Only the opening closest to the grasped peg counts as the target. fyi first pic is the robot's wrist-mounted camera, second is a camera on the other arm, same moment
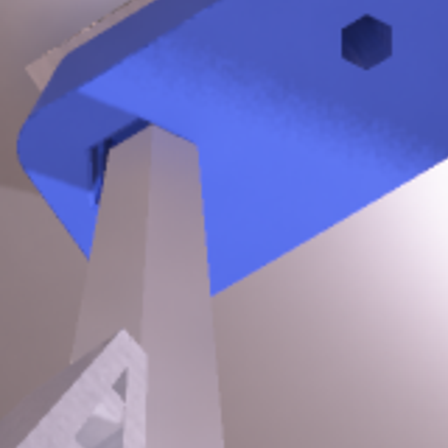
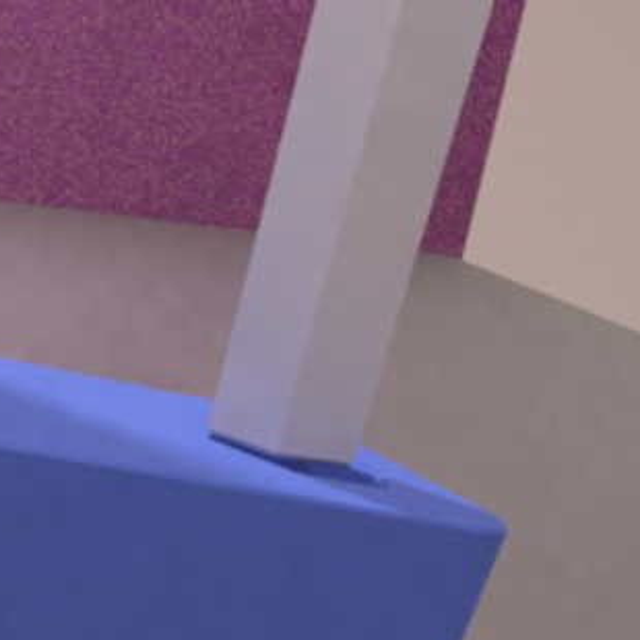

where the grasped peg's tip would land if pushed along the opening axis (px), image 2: (278, 451)
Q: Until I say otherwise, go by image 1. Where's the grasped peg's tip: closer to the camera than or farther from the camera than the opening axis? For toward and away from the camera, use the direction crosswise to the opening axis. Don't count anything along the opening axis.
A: closer
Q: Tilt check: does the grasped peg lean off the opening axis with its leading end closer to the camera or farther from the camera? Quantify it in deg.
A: farther, 1.3 degrees
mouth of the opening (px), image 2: (298, 455)
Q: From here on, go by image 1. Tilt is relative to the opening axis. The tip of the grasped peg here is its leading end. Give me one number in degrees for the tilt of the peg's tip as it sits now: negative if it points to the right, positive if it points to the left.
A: +2.3°
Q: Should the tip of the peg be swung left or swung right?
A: It should be swung right.
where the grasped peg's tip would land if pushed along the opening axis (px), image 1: (154, 168)
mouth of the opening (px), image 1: (142, 176)
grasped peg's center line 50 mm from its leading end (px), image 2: (390, 49)
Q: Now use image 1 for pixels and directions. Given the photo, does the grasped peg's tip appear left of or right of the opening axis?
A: right
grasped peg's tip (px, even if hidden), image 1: (154, 170)
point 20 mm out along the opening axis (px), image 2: (346, 311)
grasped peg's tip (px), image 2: (280, 444)
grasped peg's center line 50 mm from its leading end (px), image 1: (149, 292)
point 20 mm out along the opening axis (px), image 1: (135, 218)
